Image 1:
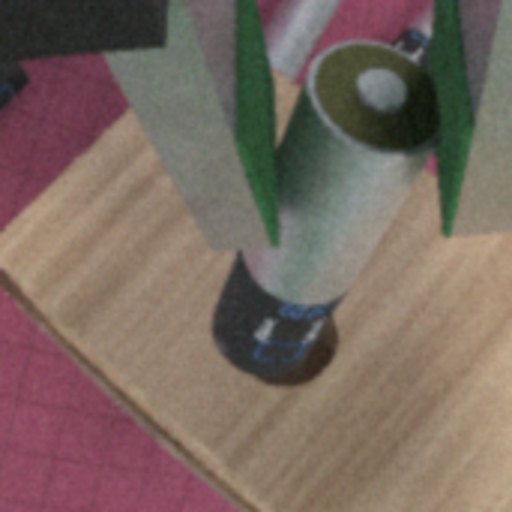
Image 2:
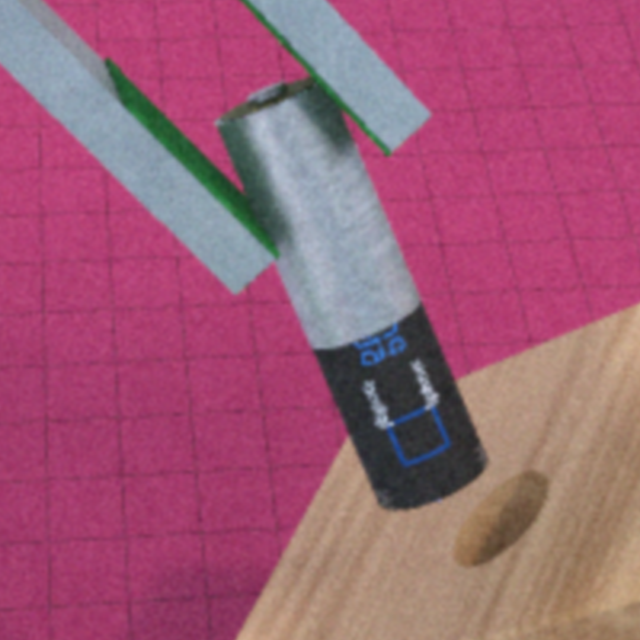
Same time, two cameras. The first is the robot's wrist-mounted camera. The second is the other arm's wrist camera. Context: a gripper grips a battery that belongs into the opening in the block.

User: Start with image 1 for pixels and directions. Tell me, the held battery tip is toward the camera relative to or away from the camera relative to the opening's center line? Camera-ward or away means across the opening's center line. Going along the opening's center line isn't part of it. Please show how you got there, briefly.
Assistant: Image 1: leading end at (261,330), opening at (286,338)
Image 2: leading end at (434,483), opening at (500,518)
Let g be the gap along the axis, d the offset away from image 1's camera, and s the offset to the right in image 1
s ≈ -3.9 mm
In image 1 it looks 2.6 mm out along the axis: 0.36 g + 0.93 d + 0.03 s = 2.6
In image 2 it looks 10.8 mm out along the axis: 0.91 g + 0.41 d + 0.07 s = 10.8
Solving: g = 13.1 mm, d = -2.2 mm
Final answer: Toward

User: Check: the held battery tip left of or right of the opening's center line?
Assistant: Left

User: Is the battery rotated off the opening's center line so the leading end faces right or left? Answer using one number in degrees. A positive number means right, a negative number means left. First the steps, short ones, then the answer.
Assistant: Leading end at (261,330)
50 mm back along its center line: (343,166)
If it were straight, that would be at (212,193)
The difference has a component of 135.2 px right
At about 7.64 px/mm, that's 135.2 / 7.64 = 17.7 mm
Its back end leans asin(17.7 / 50) = 21° that way, so its leading end points left
Final answer: -21

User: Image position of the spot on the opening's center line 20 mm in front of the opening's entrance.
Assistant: (274,298)

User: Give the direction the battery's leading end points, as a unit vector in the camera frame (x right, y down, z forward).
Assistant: [-0.31, 0.58, 0.76]

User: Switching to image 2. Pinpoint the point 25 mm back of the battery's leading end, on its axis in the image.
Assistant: (371,337)

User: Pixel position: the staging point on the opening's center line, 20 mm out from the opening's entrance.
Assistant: (416,432)

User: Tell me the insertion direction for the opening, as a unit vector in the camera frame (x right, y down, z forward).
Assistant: [0.67, 0.71, 0.21]

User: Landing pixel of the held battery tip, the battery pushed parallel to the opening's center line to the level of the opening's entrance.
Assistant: (489,540)

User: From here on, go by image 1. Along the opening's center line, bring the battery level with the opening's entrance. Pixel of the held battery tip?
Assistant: (270,355)
